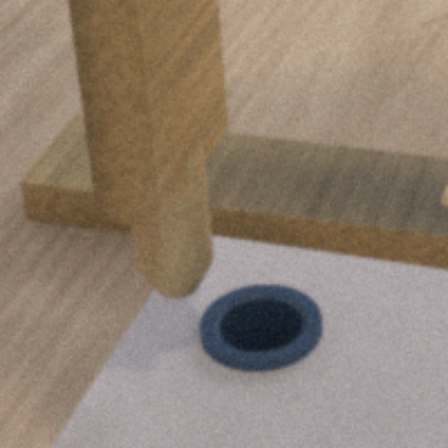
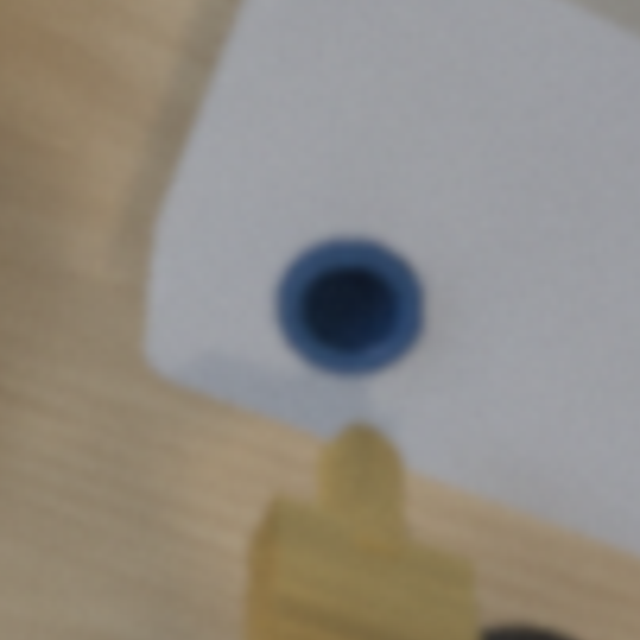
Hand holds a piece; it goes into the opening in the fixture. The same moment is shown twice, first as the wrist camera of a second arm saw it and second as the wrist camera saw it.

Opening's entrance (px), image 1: (260, 321)
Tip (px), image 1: (177, 285)
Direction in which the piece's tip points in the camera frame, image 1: [0.02, 0.87, 0.49]
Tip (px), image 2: (360, 442)
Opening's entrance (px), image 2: (350, 314)
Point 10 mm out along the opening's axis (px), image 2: (350, 386)
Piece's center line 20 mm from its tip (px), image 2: (362, 596)
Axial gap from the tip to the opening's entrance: 0.68 cm
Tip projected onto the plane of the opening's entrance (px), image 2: (360, 393)
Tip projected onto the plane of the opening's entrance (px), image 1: (183, 335)

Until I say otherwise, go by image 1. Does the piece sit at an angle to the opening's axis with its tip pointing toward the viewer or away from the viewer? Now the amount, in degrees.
Away, 1 degree

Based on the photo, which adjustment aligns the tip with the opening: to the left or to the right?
Right

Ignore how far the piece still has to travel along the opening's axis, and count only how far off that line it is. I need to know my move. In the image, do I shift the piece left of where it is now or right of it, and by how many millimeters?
Right of it, 8.6 mm

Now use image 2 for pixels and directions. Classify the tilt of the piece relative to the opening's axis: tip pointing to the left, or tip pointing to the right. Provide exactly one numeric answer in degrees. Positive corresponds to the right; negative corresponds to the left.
-1
